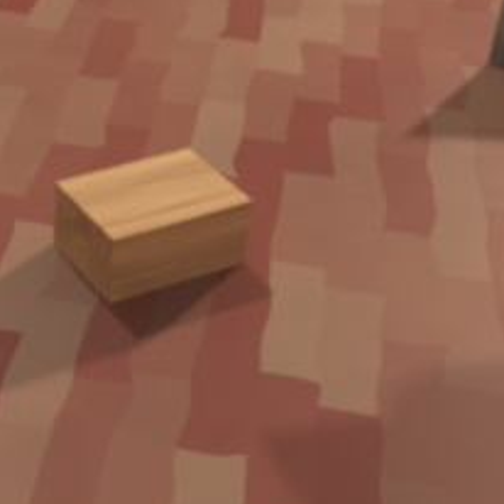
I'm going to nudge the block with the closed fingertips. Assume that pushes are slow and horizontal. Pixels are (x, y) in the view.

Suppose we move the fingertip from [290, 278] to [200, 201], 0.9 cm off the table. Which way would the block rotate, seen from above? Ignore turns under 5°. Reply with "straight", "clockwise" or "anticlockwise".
anticlockwise
